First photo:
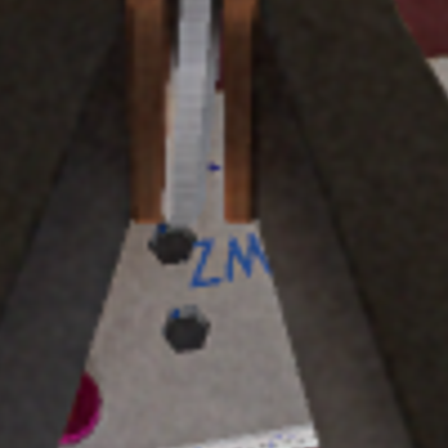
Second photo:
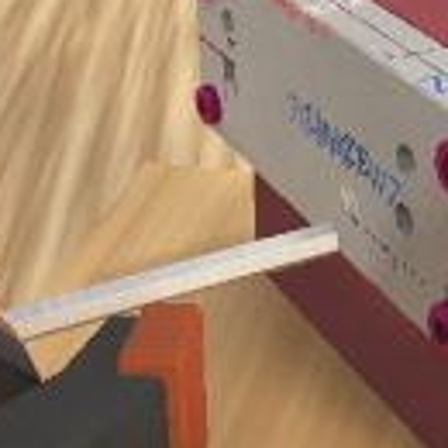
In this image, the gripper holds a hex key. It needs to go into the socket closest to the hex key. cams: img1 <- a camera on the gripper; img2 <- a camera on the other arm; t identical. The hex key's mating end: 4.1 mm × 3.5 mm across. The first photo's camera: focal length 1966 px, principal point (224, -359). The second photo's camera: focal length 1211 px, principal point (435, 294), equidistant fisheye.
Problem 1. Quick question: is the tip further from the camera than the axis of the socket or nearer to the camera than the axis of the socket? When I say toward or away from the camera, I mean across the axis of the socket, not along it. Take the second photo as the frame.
further
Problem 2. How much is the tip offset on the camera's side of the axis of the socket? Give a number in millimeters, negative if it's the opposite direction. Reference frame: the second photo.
-1.0
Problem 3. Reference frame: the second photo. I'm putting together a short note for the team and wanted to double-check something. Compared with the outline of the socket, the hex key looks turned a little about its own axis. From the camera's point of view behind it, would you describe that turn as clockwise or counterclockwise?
Clockwise
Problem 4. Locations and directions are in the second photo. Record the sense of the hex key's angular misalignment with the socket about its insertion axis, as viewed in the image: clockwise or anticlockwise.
clockwise
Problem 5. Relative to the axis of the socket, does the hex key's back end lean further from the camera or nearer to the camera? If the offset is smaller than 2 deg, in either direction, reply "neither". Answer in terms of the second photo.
neither
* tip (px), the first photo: (182, 207)
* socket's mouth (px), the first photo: (172, 241)
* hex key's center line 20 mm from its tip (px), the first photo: (186, 137)
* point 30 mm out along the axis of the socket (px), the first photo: (169, 137)
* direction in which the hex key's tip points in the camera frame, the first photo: [-0.04, 0.54, 0.84]
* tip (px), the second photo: (332, 237)
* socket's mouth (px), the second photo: (404, 219)
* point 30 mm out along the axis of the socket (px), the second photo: (178, 288)
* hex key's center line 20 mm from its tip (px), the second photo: (177, 280)
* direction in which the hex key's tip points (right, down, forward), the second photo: [0.85, -0.26, 0.46]
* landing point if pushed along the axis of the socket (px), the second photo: (399, 217)
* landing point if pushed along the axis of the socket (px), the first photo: (182, 237)
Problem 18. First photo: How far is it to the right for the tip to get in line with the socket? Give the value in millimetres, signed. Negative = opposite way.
-1.0
